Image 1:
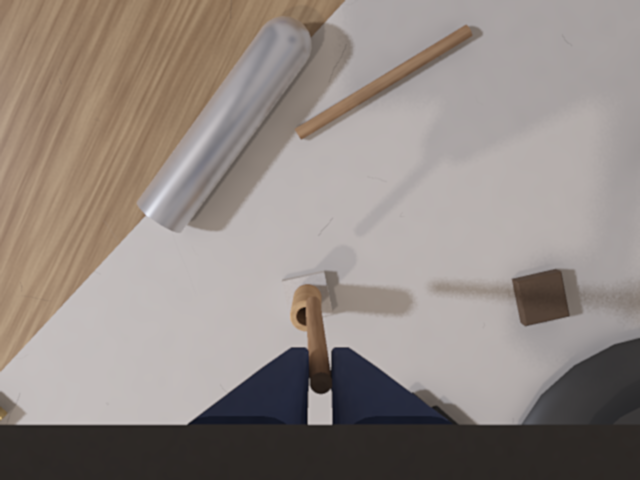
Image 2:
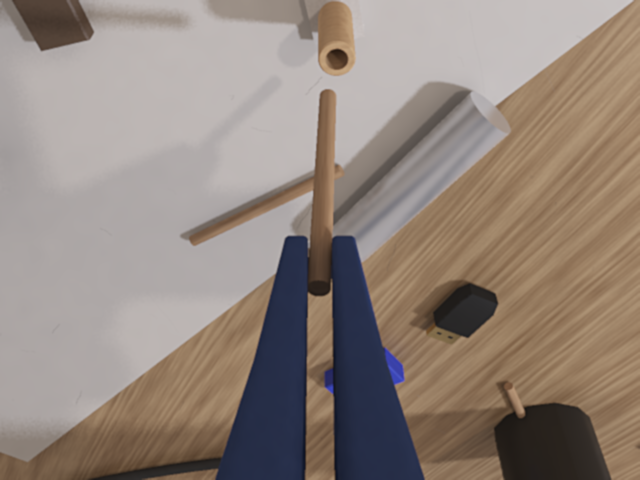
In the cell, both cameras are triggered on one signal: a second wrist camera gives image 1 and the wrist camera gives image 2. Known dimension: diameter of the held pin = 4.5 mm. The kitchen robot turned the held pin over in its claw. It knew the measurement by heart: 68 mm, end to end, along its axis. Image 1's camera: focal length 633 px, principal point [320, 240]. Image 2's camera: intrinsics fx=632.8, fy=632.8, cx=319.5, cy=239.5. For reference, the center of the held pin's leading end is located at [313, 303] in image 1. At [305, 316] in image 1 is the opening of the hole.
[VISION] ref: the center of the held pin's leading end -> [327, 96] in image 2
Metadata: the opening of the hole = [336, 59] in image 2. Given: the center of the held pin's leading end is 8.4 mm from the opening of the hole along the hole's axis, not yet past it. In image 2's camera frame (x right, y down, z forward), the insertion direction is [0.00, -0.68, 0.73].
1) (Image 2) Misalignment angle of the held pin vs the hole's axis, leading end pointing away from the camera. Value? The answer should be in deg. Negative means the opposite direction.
0
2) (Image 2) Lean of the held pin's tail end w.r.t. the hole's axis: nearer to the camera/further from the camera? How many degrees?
0°
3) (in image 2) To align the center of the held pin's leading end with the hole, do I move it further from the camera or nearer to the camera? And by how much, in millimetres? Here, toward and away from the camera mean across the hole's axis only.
6.0 mm nearer
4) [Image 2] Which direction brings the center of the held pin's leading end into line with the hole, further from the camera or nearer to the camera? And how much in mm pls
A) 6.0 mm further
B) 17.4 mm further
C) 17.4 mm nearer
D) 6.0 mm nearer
D
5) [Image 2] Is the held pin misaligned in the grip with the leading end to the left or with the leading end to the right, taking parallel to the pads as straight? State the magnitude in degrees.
2° right
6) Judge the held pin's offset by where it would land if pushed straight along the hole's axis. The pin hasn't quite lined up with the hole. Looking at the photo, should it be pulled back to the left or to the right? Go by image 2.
It should be pulled back to the right.
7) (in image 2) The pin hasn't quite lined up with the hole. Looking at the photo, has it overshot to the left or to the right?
It has overshot to the left.
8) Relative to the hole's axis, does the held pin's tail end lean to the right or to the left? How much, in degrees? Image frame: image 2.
2° left
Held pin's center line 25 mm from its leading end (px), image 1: [315, 325]
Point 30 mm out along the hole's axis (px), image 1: [303, 344]
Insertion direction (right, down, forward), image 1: [0.00, -0.13, 0.99]
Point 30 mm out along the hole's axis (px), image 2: [339, 121]
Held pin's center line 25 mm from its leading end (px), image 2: [325, 152]
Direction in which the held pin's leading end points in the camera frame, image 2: [0.03, -0.68, 0.73]
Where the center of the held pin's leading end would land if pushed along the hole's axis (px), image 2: [327, 80]
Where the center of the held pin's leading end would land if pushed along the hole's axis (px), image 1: [313, 297]
